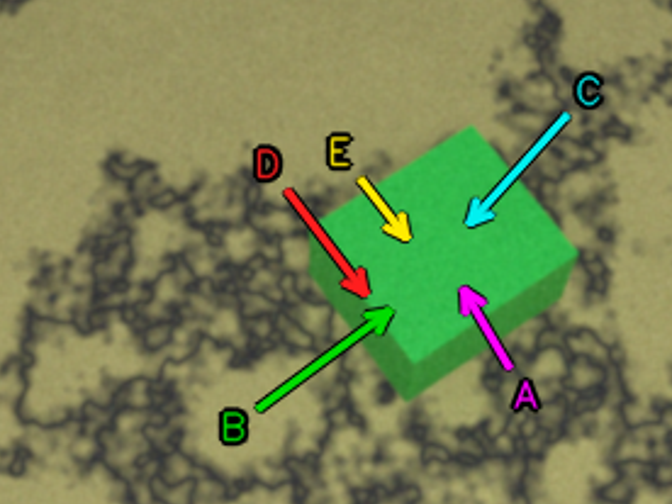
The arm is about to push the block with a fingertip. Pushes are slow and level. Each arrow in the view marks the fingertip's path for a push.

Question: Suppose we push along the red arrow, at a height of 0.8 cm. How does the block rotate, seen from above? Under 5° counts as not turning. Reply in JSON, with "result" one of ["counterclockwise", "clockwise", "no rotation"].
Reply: {"result": "counterclockwise"}
